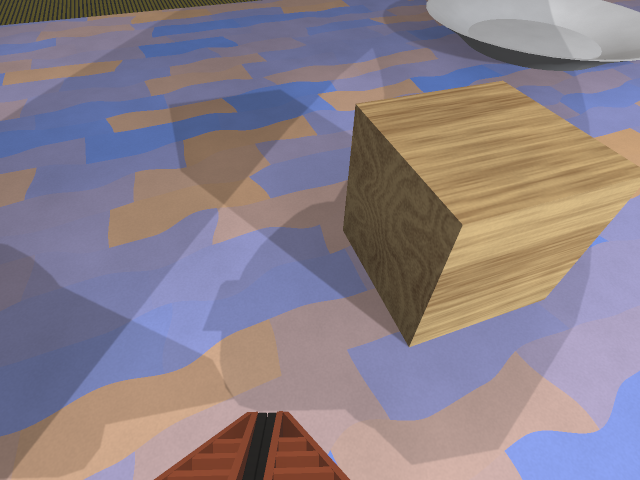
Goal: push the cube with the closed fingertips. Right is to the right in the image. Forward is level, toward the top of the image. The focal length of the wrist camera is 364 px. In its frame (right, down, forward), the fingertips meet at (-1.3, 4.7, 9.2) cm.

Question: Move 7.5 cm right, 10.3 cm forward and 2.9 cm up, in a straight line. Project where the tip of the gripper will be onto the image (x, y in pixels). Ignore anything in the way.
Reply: (479, 119)

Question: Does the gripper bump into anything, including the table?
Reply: Yes.
